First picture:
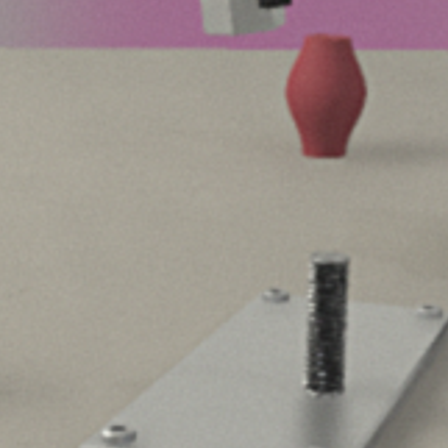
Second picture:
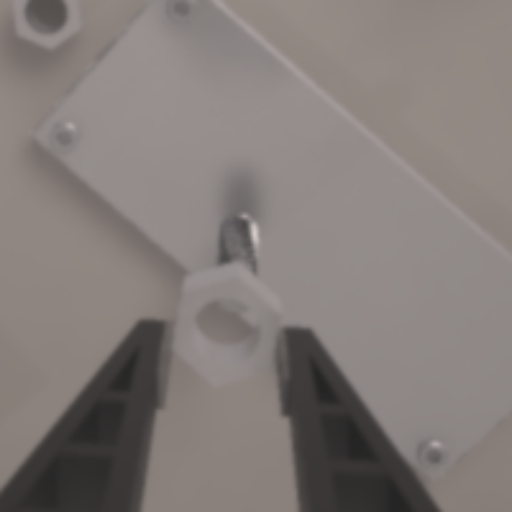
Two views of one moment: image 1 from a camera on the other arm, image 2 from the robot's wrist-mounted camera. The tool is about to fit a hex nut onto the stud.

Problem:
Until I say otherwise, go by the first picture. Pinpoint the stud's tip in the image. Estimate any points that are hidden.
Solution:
[329, 255]

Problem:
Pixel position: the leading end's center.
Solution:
[245, 28]

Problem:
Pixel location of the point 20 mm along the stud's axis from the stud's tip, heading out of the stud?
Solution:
[333, 150]

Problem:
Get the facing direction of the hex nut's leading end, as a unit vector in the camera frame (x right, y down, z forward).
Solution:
[0.09, 0.96, 0.28]

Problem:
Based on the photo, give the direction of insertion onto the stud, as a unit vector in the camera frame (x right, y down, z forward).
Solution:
[-0.04, 0.97, 0.24]

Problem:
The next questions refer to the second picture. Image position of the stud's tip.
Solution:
[235, 293]

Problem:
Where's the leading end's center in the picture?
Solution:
[226, 313]

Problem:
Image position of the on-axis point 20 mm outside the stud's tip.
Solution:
[231, 352]

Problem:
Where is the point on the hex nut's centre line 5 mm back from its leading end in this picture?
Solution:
[226, 326]

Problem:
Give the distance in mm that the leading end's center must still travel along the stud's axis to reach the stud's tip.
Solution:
42.8 mm

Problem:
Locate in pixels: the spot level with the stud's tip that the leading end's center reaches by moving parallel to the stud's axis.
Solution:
[235, 193]

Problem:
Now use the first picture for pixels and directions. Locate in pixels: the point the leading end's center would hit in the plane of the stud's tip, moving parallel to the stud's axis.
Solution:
[239, 263]

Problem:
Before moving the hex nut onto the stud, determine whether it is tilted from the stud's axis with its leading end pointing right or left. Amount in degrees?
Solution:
Right, 8°

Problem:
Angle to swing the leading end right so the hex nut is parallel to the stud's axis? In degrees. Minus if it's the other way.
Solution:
-8

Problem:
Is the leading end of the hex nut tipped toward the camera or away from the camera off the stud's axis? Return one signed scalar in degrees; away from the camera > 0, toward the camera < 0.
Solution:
2

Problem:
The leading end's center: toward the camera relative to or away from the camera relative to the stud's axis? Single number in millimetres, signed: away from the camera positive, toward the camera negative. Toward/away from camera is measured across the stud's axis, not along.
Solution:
-8.1

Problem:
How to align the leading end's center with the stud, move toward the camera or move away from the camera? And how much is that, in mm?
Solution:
Away, 8.1 mm

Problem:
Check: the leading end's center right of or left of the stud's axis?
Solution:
Left
